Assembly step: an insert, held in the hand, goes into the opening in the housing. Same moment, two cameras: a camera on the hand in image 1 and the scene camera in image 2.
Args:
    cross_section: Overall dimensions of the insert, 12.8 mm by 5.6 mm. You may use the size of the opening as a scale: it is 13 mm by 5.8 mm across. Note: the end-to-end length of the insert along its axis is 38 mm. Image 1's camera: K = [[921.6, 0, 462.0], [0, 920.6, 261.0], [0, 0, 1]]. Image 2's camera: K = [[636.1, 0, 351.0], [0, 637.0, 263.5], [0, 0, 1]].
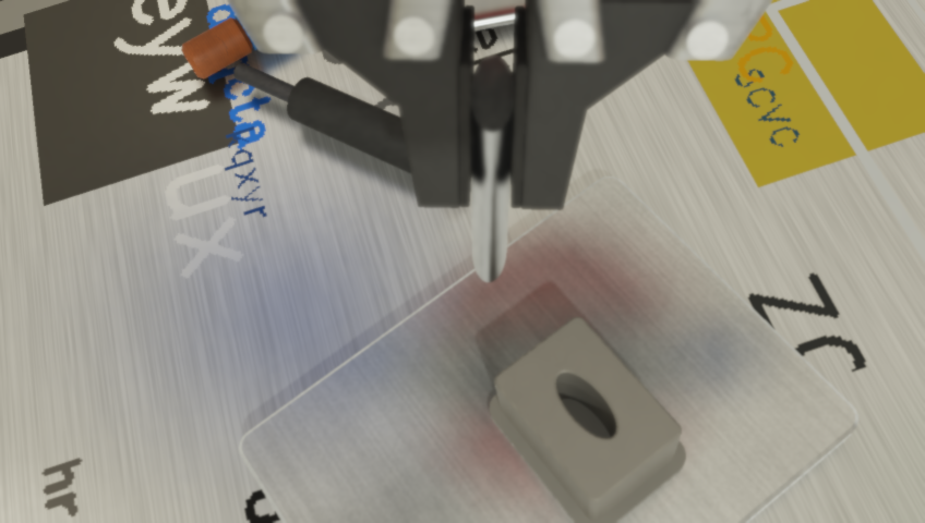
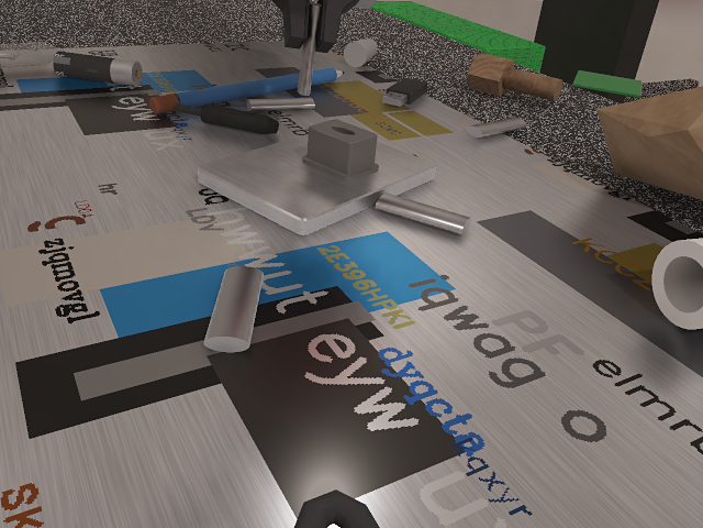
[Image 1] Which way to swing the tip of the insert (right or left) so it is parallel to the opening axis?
Right

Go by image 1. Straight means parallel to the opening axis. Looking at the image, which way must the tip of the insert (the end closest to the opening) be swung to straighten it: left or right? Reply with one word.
right

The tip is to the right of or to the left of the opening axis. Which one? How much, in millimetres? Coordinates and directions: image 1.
Left, 13 mm
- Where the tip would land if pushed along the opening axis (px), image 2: (302, 112)

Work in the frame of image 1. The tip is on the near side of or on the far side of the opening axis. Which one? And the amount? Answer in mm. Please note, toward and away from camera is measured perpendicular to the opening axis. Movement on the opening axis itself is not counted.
Far side, 25 mm

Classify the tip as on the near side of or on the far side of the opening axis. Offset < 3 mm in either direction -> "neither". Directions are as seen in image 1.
Far side
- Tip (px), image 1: (489, 248)

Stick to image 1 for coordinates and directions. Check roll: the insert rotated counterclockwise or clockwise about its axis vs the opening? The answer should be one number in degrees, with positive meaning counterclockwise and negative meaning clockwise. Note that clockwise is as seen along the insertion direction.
-38.2
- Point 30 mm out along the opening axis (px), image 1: (587, 330)
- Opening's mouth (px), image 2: (342, 130)
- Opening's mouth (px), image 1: (585, 404)
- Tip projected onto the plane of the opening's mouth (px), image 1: (494, 272)
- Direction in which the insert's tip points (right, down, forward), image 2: [-0.16, 0.89, 0.43]

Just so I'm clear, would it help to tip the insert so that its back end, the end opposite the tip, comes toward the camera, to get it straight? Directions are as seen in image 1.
Yes

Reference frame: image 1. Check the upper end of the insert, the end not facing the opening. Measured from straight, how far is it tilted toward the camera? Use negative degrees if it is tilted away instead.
-3.3°
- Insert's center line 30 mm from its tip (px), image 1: (491, 130)
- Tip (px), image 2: (303, 92)
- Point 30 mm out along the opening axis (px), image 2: (348, 59)

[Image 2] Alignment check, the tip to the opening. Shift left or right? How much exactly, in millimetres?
Right, 18 mm

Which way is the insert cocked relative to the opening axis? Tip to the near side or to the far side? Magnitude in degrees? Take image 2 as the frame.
Near side, 4.7°

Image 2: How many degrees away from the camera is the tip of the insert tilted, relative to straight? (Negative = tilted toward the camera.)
-4.7°
